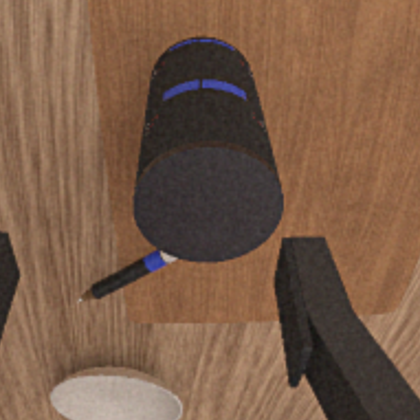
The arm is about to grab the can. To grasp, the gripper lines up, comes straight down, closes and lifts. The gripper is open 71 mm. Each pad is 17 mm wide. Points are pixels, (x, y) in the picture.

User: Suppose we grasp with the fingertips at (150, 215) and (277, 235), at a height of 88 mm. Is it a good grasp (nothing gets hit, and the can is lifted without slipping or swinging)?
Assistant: No.
